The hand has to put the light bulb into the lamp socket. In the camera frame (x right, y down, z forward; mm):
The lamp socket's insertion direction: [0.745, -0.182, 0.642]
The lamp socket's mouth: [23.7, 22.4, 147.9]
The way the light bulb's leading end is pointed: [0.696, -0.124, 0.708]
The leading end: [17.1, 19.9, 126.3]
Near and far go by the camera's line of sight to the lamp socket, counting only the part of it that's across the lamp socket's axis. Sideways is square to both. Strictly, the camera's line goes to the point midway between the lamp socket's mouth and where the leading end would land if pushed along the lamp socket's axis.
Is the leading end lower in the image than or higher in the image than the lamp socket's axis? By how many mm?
higher, 0.6 mm
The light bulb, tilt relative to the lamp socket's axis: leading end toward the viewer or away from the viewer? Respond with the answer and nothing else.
away
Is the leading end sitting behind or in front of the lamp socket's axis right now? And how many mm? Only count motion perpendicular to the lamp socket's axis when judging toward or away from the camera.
in front, 13.4 mm
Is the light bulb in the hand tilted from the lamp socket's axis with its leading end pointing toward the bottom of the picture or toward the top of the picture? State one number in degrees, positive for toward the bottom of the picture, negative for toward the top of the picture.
1
